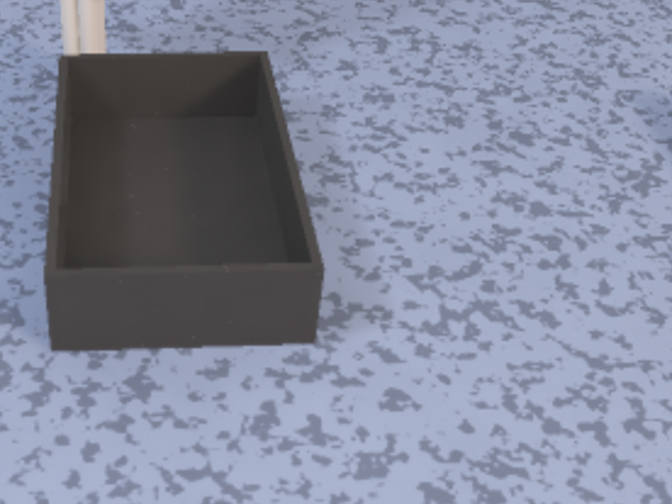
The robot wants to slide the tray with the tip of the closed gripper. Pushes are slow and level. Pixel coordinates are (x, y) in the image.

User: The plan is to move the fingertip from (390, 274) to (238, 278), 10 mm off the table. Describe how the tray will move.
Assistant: It slides, and turns clockwise by about 15° (seen from above).
